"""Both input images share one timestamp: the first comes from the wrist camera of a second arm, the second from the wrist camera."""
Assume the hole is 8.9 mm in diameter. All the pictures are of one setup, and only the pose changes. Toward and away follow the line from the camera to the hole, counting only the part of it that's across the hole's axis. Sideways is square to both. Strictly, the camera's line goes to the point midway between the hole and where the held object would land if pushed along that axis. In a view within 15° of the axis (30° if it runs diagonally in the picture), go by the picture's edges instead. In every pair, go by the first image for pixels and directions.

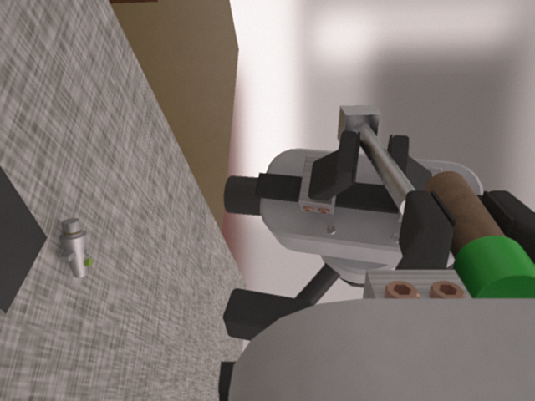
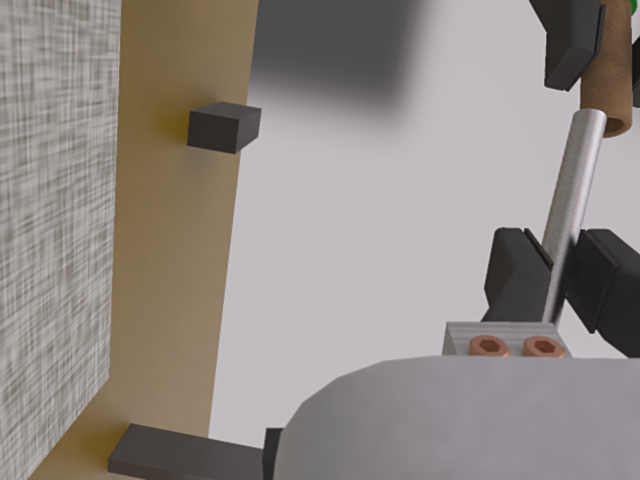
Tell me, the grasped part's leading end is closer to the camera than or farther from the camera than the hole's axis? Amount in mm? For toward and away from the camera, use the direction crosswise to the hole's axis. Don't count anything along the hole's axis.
3.0 mm farther
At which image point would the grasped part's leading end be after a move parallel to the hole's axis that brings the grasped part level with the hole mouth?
(414, 211)

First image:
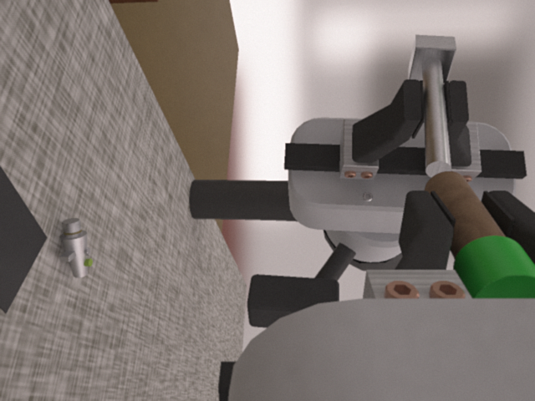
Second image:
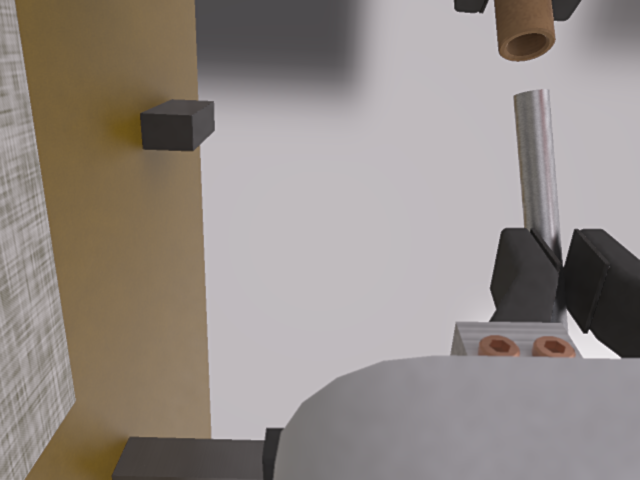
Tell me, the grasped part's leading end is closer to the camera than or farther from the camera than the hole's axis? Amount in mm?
0.8 mm closer
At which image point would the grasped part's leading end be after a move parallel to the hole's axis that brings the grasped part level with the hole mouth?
(447, 185)

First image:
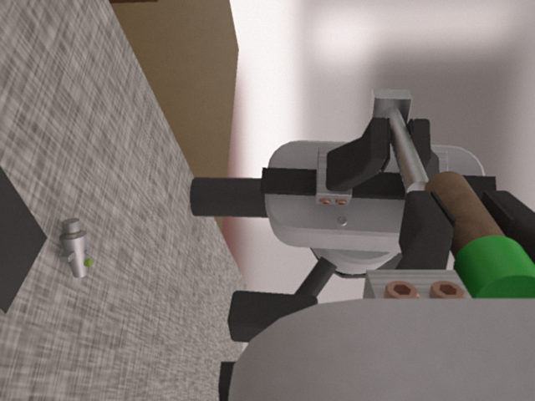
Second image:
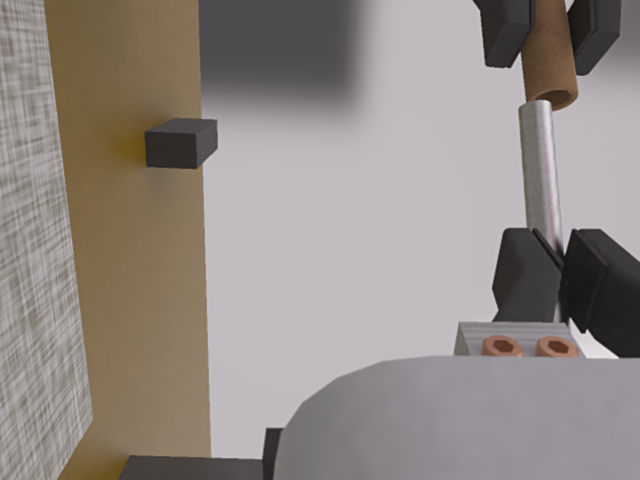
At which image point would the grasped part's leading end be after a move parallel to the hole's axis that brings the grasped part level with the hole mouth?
(422, 197)

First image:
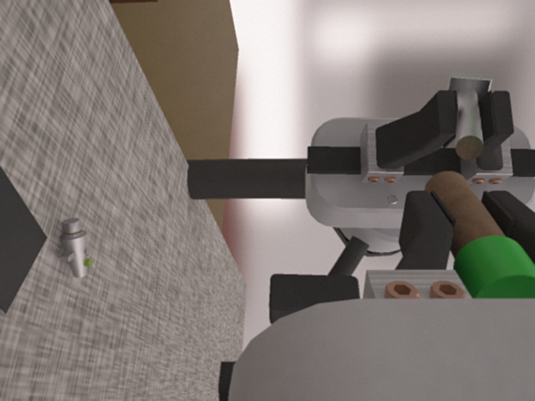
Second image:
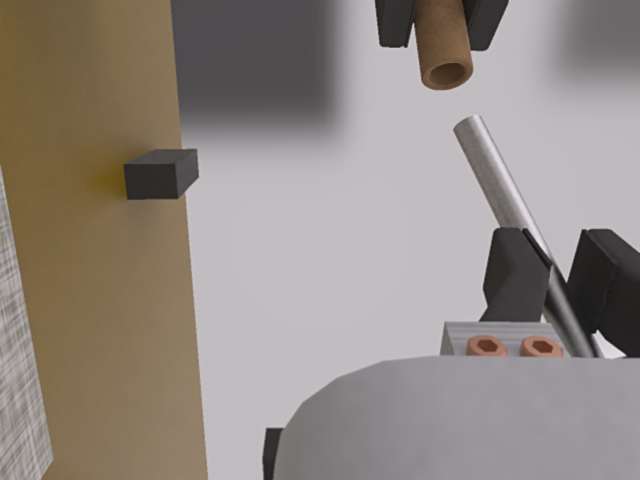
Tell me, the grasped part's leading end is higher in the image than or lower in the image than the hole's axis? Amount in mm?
11.3 mm higher
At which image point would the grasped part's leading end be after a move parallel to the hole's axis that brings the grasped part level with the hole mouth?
(476, 156)

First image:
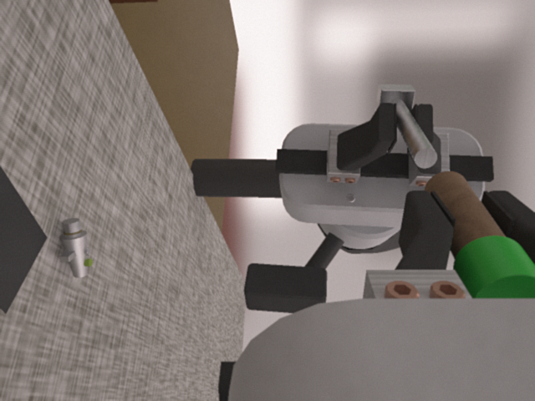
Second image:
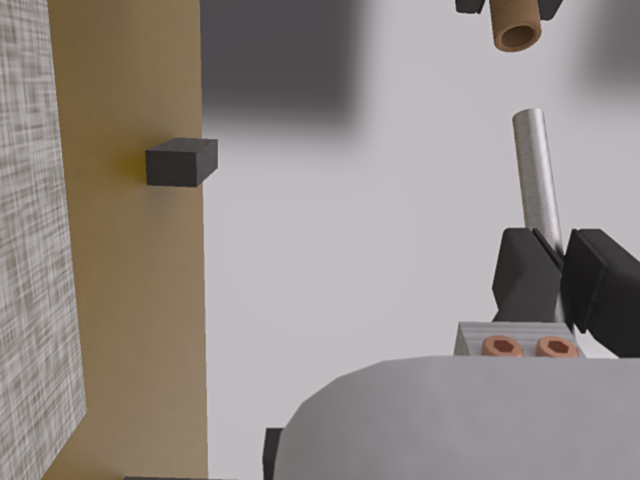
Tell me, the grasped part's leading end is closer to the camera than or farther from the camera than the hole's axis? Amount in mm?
0.2 mm farther
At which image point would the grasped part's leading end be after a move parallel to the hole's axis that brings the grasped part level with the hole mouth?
(444, 190)

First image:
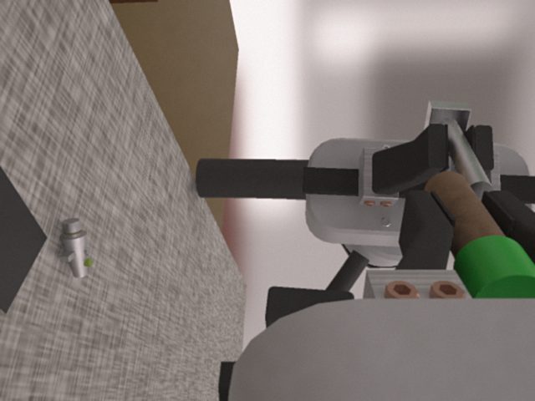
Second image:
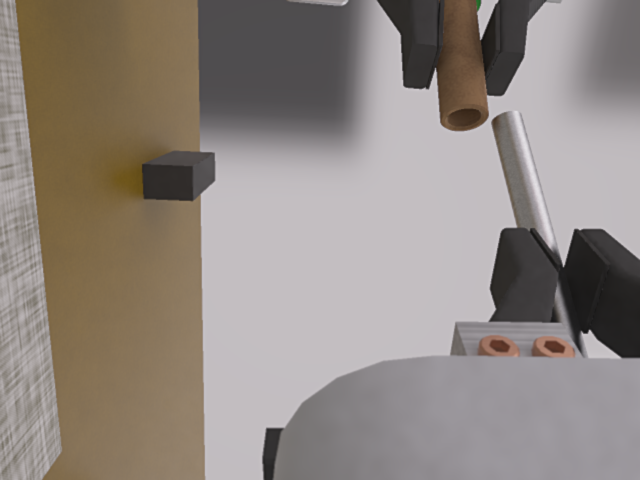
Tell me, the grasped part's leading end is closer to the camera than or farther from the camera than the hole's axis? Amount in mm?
7.5 mm farther
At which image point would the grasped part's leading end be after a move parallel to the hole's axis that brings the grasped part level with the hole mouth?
(480, 193)
